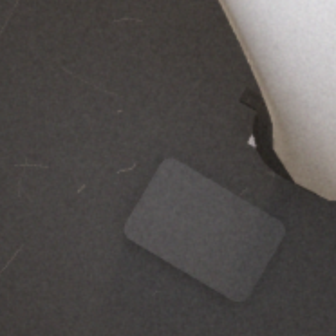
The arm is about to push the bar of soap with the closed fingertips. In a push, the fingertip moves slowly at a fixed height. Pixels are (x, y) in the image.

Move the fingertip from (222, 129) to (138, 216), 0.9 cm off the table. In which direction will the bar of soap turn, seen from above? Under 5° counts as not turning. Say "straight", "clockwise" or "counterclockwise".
counterclockwise
